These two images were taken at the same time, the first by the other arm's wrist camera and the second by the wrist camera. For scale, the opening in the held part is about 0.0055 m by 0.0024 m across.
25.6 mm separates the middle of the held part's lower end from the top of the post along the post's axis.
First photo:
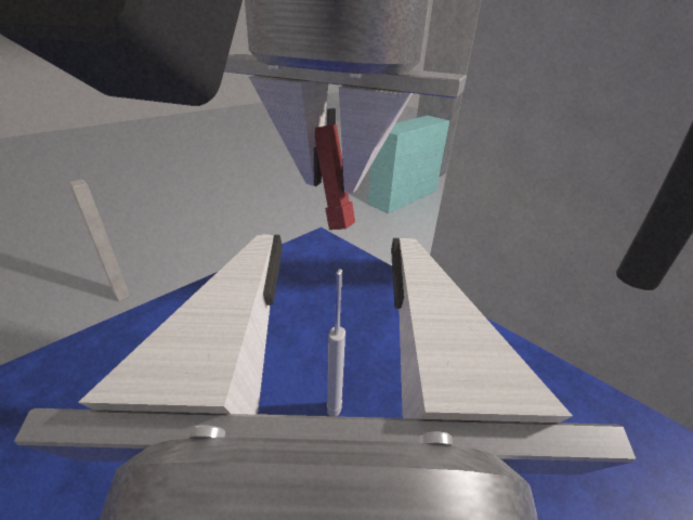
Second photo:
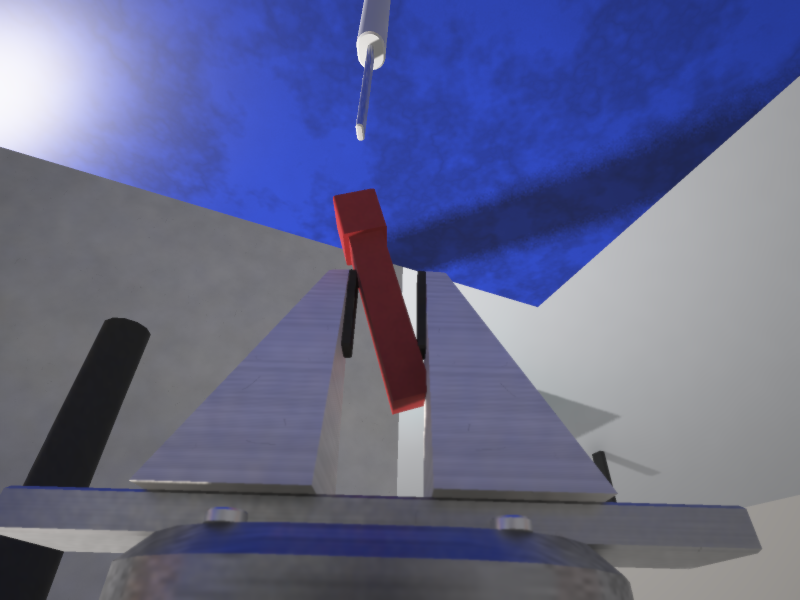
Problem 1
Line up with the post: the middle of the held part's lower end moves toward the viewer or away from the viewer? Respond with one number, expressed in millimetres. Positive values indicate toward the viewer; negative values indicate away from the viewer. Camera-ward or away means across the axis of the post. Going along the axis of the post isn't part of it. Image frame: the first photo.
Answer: 4

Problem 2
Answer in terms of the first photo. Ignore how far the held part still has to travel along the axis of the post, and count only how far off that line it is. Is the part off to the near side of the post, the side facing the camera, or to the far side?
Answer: far

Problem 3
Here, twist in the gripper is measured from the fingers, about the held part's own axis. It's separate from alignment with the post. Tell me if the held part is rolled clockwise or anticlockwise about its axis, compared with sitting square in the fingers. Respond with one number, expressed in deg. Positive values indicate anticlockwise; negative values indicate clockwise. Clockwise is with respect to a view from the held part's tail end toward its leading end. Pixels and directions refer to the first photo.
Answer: -2

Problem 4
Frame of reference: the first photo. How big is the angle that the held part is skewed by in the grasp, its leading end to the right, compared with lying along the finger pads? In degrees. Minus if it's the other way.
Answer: 17

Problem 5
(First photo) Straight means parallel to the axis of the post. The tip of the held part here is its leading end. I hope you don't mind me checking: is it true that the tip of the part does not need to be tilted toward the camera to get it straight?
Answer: Yes

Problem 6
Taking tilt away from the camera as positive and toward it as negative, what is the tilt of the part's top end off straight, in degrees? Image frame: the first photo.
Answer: +16°

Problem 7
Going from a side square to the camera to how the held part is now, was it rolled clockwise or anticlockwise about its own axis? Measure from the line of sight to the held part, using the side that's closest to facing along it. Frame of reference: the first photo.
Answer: clockwise

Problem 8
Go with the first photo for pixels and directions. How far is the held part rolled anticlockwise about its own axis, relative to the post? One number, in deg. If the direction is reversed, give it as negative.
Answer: -4

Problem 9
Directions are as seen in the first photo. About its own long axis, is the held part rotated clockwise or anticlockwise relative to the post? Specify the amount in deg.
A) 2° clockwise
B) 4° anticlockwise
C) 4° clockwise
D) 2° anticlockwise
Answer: C

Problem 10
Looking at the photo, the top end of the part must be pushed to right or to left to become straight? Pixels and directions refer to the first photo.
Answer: right

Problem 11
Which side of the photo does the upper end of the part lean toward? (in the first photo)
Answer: The left.
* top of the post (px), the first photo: (339, 271)
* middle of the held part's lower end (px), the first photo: (342, 226)
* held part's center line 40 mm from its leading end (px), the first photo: (328, 144)
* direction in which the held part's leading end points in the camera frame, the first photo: [0.17, 0.94, 0.31]
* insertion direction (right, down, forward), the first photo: [-0.04, 0.83, 0.56]
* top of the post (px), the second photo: (360, 133)
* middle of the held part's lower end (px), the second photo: (355, 208)
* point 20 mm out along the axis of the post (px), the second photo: (353, 181)
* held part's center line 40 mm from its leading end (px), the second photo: (400, 363)
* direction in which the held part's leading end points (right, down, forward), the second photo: [-0.27, -0.86, 0.44]
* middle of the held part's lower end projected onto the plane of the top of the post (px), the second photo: (363, 145)
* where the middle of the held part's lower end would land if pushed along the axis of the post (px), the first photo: (340, 267)

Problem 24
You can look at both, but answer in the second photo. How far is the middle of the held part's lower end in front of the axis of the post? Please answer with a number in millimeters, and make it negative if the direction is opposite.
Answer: -4

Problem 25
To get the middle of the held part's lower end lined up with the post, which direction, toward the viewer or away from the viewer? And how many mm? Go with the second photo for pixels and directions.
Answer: toward, 4 mm
